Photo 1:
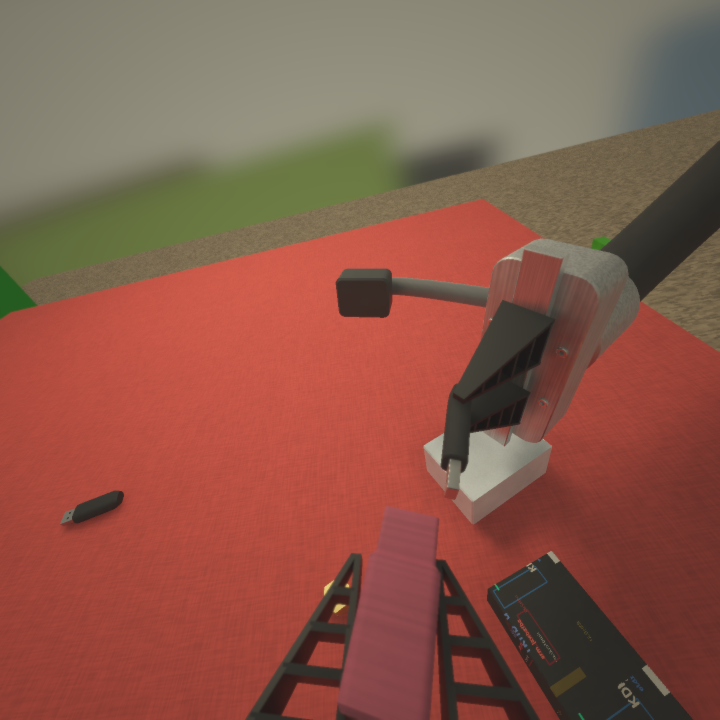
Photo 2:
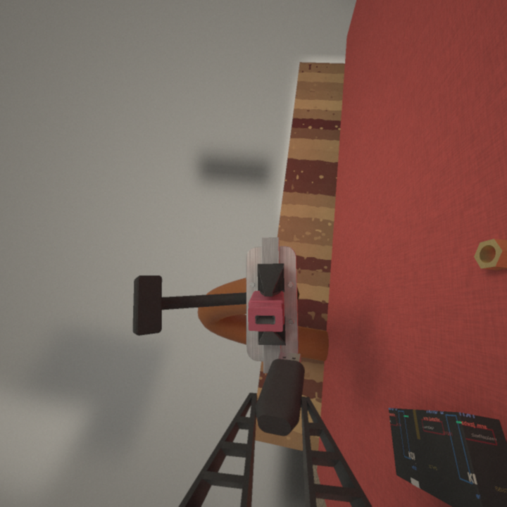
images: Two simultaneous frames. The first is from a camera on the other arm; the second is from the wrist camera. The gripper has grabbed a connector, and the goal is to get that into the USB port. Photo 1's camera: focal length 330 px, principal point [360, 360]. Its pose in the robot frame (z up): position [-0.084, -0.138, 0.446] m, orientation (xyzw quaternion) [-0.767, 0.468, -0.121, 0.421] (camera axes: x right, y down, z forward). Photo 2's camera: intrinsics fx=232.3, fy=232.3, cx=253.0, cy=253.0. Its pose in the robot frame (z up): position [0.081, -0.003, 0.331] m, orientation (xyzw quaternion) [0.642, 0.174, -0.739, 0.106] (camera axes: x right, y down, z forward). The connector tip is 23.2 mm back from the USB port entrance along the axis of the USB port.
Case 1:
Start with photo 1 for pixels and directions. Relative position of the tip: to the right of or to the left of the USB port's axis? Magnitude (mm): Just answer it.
Right, 12.6 mm
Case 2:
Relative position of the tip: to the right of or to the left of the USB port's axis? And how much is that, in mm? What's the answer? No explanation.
Right, 12.6 mm
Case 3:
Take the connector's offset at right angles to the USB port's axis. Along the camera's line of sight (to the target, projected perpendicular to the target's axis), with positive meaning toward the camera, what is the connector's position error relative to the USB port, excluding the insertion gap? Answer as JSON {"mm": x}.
{"mm": -16.2}
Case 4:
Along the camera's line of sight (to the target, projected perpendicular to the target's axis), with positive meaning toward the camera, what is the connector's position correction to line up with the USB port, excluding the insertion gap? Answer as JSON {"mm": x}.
{"mm": 16.2}
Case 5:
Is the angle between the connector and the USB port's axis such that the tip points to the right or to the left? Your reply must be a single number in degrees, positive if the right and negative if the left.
-1
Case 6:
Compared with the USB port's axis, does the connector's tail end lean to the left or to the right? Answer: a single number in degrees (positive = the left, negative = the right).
-1
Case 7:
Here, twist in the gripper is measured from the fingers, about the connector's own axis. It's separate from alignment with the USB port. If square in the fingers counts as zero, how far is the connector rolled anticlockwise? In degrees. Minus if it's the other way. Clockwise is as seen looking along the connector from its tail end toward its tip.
3
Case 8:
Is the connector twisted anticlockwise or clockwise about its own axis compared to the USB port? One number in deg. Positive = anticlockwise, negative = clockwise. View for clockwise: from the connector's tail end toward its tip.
1
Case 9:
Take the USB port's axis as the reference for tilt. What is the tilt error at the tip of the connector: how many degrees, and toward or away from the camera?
10° away from the camera
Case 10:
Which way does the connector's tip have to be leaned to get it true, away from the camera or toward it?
Toward
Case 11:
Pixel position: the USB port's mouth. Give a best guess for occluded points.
[410, 528]
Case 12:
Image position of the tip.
[451, 494]
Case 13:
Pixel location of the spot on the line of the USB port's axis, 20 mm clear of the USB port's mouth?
[418, 473]
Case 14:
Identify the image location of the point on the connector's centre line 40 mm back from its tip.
[458, 408]
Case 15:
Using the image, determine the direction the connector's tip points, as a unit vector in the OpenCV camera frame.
[-0.25, 0.76, -0.60]
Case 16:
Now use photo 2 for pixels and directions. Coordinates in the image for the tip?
[290, 356]
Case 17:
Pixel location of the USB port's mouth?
[265, 319]
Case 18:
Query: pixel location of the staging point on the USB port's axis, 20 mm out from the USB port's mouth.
[263, 331]
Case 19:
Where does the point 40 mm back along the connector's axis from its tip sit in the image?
[278, 406]
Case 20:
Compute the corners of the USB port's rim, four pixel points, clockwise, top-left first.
[255, 316], [274, 316], [274, 323], [256, 323]
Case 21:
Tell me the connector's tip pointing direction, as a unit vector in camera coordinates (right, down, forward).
[0.28, -0.09, 0.96]
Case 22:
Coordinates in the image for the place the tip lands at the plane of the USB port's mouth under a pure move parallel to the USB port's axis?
[288, 338]
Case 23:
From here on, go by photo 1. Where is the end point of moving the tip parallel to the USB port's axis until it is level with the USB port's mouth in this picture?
[447, 557]
